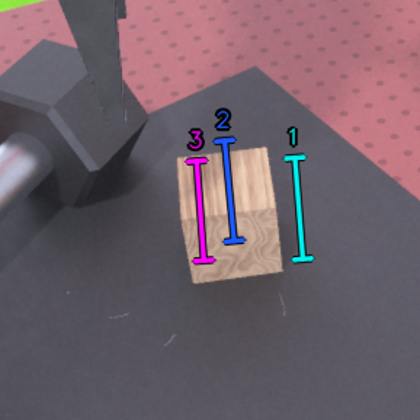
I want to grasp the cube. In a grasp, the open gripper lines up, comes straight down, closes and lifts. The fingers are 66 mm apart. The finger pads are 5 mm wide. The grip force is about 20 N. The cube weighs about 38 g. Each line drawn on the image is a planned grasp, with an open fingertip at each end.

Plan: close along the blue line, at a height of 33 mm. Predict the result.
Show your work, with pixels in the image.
Open fingertips: [224, 140] and [234, 240]
Way in: clear.
The fingers overlap it by 7 mm from their tips.
Width at the pads: 39 mm
Once gripped, the pads press on it head-on.
Weight: about 38 g
Center of mass: [229, 215], 1 mm horizontally from the middle of where it's gripped
The pads can hold that.
Answer: It's held firmly, and lifts cleanly.
